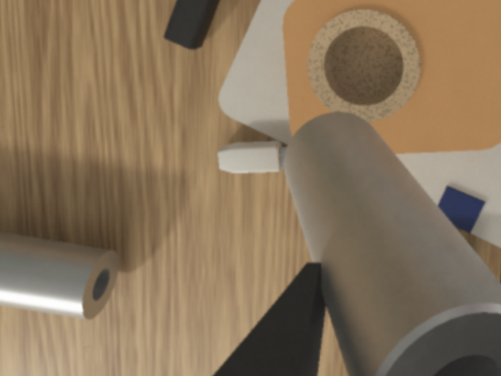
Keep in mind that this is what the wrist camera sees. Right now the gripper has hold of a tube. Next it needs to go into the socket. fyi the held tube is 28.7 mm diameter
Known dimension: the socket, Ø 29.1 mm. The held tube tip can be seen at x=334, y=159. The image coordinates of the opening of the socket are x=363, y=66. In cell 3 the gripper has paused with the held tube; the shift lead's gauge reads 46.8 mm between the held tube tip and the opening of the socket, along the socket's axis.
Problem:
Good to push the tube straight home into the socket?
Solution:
No. Tilt the tube's tail end 21 degrees to the left and 7 degrees toward the top of the picture, pivoting on its tip. Move the tube 3.1 mm to the right and 22.1 mm toward the top of the picture. Then guide it straight in.
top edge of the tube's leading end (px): x=335, y=112
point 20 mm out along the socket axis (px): x=356, y=72
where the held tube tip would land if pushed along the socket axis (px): x=355, y=126
